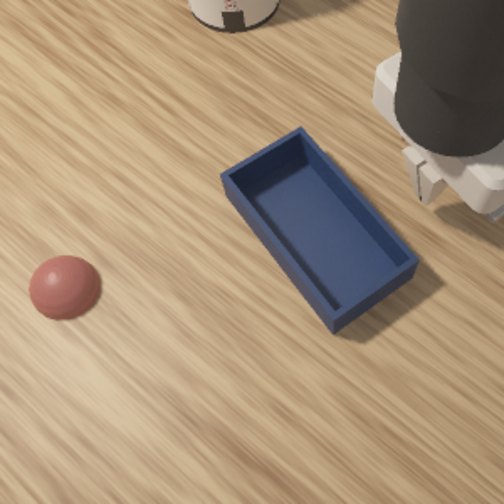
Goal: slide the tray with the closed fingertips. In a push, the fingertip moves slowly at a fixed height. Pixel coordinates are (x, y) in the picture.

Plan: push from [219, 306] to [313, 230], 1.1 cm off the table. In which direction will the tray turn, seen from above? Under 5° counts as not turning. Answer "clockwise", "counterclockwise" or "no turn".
no turn
